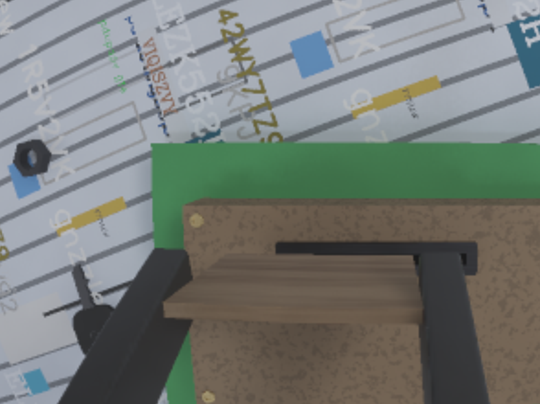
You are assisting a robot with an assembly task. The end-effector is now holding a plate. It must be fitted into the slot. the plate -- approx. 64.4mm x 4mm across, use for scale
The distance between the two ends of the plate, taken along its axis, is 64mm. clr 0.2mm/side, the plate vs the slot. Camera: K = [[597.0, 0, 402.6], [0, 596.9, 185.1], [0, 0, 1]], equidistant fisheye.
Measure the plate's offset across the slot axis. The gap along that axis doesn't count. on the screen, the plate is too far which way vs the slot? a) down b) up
b
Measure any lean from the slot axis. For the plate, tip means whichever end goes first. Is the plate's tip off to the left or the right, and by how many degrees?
The right, 2.4°
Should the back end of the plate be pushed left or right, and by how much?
Right, 2.4°
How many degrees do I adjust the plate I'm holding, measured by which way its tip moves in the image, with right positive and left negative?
-2.4°
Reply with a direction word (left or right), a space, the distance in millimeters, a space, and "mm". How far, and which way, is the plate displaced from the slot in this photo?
left 20.1 mm
